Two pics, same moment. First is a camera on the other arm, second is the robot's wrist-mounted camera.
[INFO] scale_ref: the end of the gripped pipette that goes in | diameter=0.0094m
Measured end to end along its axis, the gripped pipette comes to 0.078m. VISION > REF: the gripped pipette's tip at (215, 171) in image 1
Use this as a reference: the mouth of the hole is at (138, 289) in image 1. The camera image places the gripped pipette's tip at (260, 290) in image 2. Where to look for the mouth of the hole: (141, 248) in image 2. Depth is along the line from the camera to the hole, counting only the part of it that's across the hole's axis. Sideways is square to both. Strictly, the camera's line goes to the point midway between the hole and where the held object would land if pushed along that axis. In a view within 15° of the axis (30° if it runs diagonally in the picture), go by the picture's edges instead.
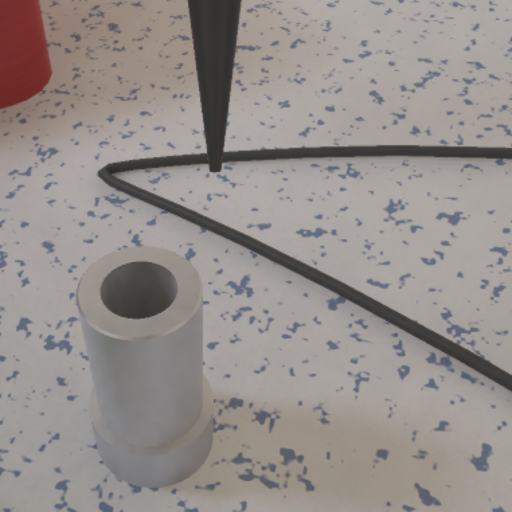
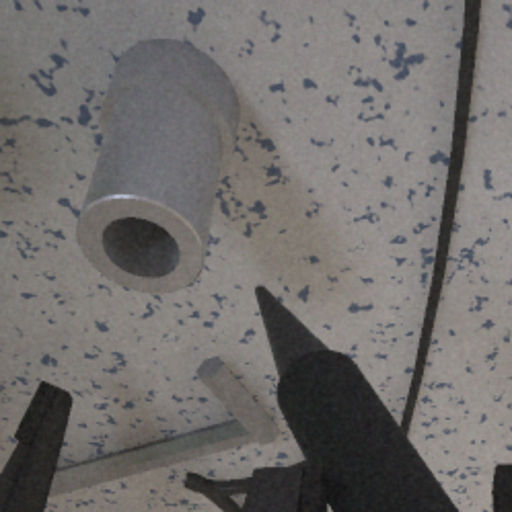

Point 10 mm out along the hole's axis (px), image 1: (133, 243)
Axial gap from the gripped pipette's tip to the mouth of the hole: 9.9 mm
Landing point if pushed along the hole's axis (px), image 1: (214, 218)

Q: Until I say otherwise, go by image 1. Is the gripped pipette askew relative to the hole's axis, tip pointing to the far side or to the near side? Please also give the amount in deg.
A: Near side, 26 degrees

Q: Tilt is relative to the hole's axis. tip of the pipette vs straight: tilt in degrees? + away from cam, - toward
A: -26°
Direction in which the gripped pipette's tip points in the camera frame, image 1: [0.06, 0.89, 0.45]
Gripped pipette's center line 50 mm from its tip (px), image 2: (365, 465)
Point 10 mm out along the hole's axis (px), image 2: (131, 289)
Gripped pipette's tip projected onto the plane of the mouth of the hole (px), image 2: (264, 250)

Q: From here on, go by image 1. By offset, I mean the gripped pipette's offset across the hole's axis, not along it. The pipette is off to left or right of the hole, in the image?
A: Right

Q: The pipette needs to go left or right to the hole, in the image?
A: Left

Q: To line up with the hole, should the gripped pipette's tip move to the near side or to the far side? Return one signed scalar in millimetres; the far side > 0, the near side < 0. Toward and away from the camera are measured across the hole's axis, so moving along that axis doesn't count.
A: -15.7

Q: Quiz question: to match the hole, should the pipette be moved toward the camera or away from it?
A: Toward it
